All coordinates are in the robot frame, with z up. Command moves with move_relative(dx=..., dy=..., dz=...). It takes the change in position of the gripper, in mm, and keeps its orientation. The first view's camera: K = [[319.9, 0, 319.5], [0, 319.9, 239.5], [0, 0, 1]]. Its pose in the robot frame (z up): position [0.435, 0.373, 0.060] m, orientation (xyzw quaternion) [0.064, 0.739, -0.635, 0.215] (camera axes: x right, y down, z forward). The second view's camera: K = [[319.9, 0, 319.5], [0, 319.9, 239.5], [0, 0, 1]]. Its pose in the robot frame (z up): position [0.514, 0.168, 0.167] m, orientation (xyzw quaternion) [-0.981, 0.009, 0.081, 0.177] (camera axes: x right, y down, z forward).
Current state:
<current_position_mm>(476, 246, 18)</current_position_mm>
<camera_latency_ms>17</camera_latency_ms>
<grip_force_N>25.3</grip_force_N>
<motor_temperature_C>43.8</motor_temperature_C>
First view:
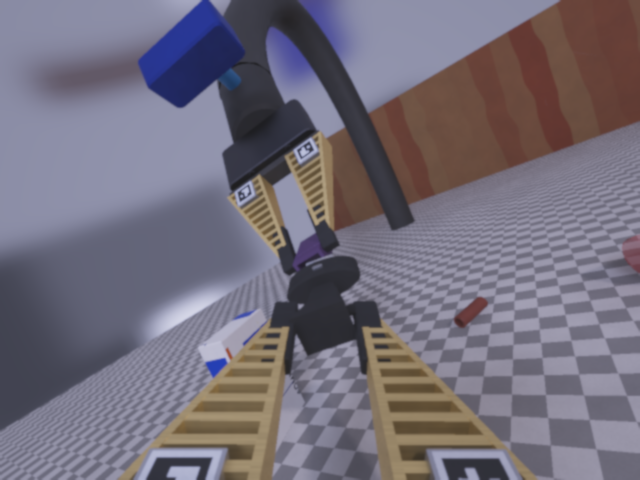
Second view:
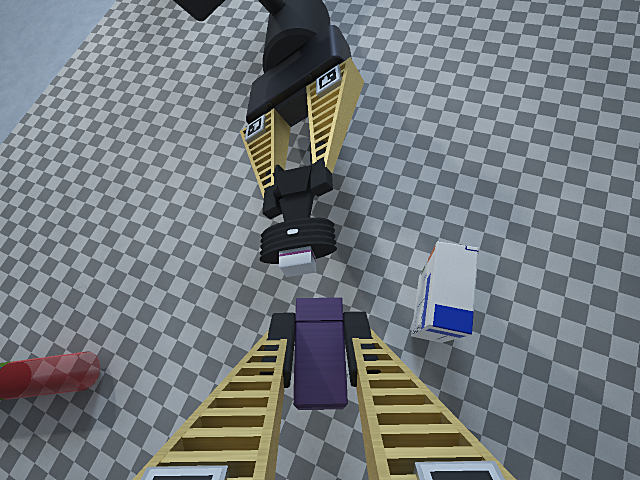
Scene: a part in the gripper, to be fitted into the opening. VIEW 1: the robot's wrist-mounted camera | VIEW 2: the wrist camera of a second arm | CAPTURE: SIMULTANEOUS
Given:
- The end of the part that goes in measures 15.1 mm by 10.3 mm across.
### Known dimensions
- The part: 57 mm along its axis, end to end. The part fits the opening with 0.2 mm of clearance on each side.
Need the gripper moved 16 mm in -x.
move_relative(dx=-16, dy=0, dz=0)

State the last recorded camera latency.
17 ms
